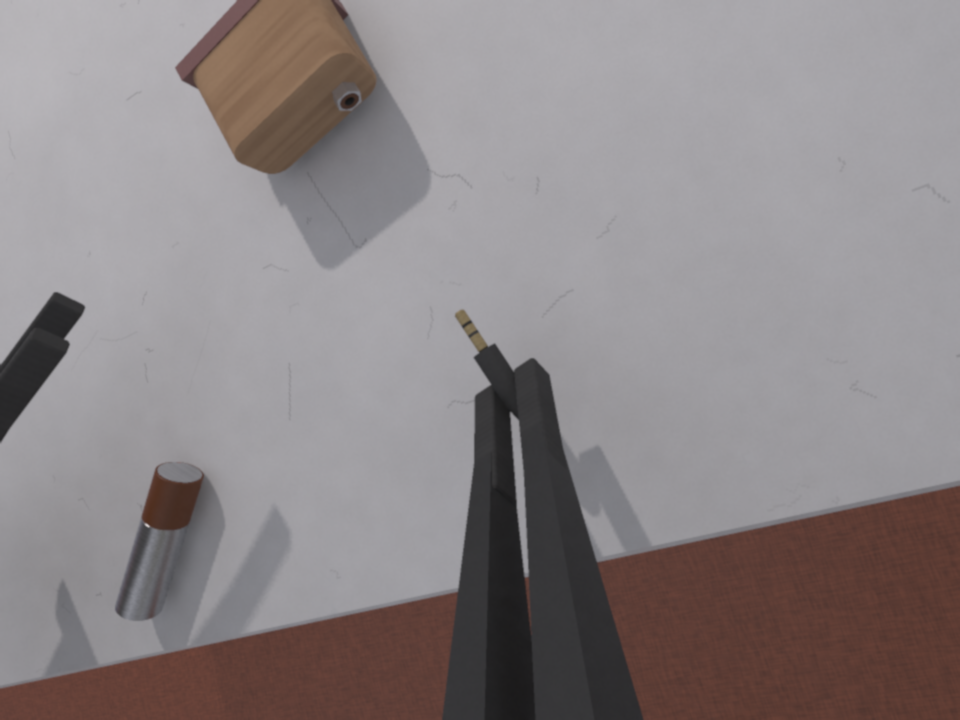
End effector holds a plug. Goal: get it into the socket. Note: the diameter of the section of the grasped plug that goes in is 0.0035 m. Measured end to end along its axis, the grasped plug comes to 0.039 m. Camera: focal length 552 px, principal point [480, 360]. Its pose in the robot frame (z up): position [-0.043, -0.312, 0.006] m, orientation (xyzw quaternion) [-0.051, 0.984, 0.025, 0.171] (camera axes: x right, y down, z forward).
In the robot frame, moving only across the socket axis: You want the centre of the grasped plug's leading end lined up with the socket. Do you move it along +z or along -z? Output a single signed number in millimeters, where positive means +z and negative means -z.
-10

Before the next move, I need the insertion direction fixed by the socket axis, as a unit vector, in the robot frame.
[0.61, -0.79, 0.00]

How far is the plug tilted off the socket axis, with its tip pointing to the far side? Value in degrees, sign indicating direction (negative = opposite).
-5

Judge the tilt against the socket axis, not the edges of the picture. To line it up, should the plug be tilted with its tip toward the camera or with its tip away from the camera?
Tilt it 5° with its tip away from the camera.

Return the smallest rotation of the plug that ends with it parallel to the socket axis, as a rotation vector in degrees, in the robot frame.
[5, 3, -2]

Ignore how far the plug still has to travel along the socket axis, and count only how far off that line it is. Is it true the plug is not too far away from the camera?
Yes

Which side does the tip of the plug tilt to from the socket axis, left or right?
left
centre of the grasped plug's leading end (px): [458, 311]
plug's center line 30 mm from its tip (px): [513, 395]
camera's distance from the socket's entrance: 21.2 cm
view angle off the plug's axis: 81 deg

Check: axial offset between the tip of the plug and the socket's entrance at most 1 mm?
no
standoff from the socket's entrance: 85 mm
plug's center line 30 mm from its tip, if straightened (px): [508, 398]
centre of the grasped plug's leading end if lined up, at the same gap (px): [472, 311]
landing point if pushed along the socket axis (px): [330, 91]
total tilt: 6 deg
